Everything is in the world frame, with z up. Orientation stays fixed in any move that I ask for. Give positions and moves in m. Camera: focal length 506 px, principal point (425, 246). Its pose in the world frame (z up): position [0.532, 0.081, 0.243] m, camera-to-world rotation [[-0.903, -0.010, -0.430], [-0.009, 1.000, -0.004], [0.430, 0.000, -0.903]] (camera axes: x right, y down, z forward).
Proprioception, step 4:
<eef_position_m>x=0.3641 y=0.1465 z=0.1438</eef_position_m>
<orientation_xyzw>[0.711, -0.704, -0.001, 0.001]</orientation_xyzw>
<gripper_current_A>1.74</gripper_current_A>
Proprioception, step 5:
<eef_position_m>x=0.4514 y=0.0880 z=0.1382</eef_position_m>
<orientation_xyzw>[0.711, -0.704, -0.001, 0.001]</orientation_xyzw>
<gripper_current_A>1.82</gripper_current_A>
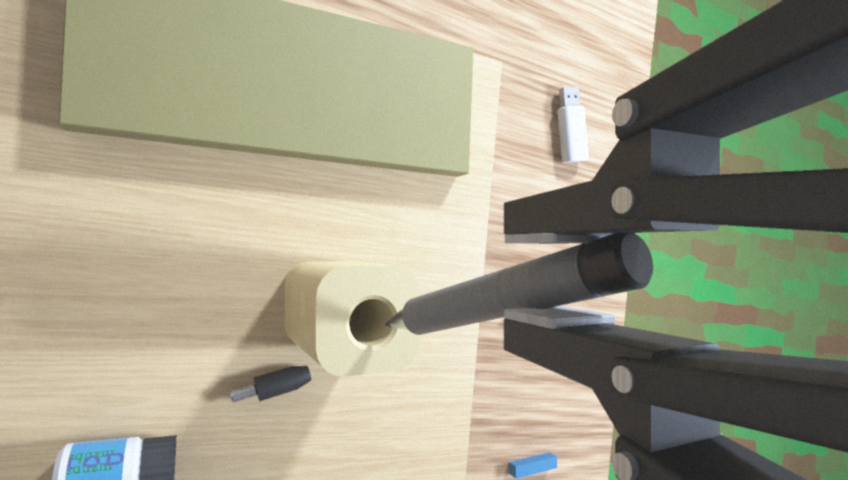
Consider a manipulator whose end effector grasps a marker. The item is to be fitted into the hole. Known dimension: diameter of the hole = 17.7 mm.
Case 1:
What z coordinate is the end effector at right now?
0.1382
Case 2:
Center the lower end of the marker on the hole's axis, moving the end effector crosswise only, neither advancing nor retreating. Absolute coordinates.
x=0.4557 y=0.0875 z=0.1382
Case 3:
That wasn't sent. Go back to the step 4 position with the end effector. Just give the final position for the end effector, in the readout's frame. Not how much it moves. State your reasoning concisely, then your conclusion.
Now at x=0.4514 y=0.0880 z=0.1382
Move by x=-0.0873 y=0.0585 z=0.0056
x: 0.4514 - 0.0873 = 0.3641
y: 0.0880 + 0.0585 = 0.1465
z: 0.1382 + 0.0056 = 0.1438
Final answer: x=0.3641 y=0.1465 z=0.1438
